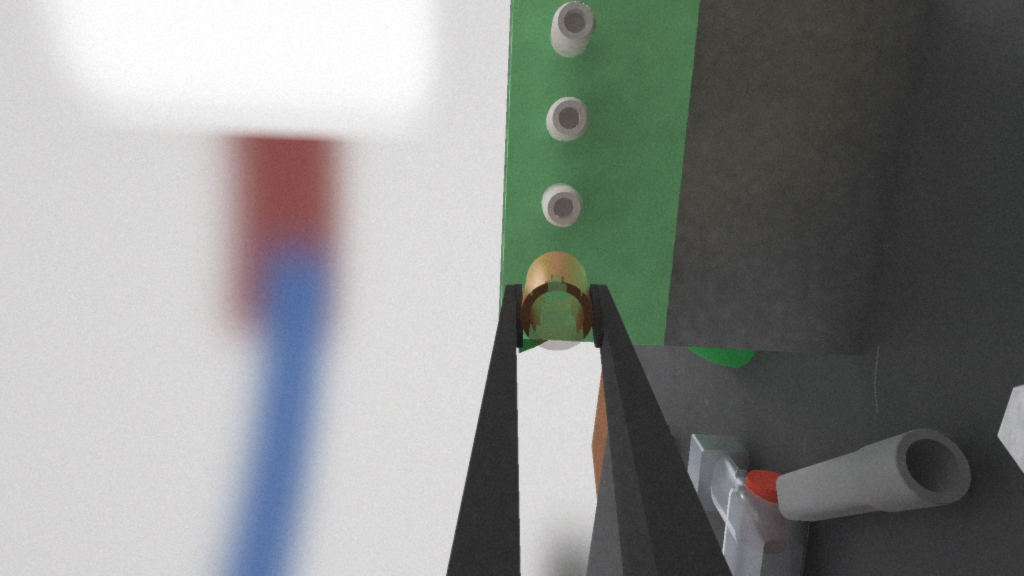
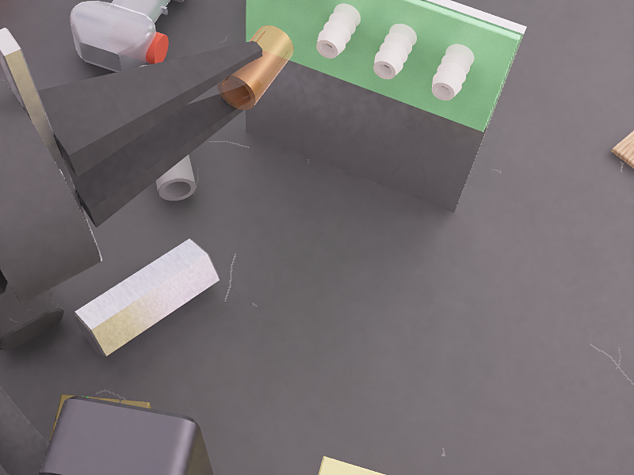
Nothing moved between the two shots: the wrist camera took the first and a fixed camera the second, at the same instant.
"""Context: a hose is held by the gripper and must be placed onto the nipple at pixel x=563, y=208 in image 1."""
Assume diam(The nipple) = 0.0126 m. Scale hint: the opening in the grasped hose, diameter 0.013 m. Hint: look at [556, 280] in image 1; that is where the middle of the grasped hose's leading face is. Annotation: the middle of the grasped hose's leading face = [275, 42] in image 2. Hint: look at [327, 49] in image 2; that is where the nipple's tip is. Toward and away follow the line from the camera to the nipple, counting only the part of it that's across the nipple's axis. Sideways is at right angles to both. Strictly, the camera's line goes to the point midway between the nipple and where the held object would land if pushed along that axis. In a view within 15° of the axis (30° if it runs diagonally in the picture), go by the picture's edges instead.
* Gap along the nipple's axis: 8.0 mm
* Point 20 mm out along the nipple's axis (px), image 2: [308, 80]

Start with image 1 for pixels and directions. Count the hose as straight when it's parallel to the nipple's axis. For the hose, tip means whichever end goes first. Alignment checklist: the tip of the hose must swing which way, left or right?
left

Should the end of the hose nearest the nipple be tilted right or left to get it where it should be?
left

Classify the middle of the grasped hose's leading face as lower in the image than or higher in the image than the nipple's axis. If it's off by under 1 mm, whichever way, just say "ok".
Lower

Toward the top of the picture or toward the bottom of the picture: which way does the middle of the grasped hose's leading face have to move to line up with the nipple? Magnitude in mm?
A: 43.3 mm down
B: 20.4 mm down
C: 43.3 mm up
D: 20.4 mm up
D
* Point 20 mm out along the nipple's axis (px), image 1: [567, 215]

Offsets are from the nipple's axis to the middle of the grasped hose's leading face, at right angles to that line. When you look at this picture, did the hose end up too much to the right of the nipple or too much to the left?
left

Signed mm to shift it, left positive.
-2.2 mm

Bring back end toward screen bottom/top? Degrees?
Toward screen top, 2.9°
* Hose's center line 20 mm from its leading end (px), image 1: [556, 300]
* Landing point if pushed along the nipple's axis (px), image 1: [555, 274]
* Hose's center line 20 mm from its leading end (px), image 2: [252, 71]

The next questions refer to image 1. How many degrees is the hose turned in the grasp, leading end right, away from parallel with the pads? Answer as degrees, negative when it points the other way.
4.4
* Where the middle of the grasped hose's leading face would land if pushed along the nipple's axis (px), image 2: [283, 30]
